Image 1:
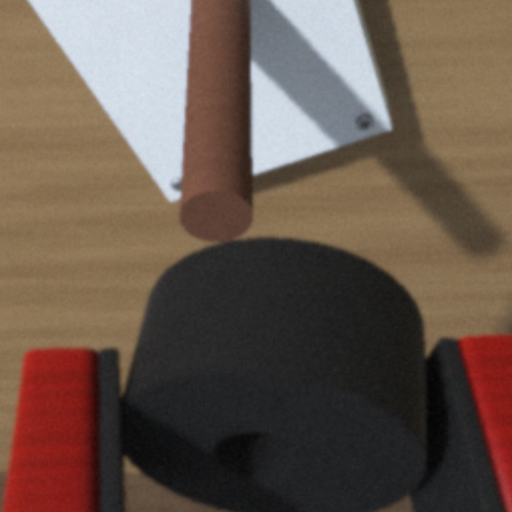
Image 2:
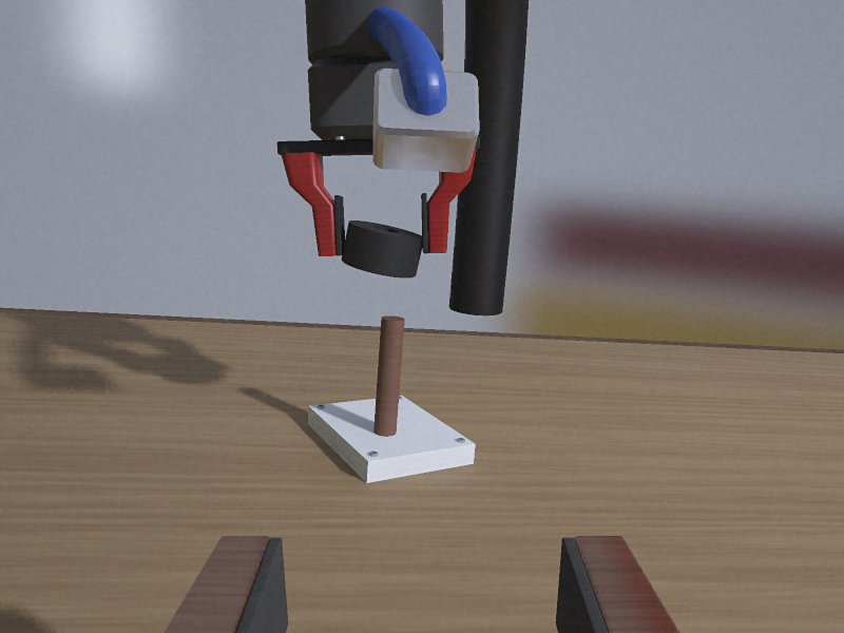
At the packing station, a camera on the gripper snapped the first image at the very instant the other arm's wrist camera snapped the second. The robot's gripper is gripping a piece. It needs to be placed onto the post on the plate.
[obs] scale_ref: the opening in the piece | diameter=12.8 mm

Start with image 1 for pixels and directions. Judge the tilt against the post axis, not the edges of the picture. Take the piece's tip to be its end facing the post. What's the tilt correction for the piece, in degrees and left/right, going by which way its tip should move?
7.7° left
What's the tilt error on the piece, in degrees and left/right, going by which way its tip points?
7.7° right
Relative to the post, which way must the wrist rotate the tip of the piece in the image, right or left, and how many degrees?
Left, 7.7 degrees
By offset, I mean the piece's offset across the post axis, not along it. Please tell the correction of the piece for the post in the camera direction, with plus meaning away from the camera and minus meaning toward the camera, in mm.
+5.5 mm
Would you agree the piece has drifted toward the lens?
Yes
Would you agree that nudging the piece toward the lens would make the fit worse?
Yes
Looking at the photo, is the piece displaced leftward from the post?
No
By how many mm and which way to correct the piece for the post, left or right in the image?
9.5 mm left
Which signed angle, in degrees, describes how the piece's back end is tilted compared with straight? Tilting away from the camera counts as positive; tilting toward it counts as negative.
-3.7°
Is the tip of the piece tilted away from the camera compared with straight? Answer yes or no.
yes
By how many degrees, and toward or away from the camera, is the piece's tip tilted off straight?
3.7 degrees, away from the camera.
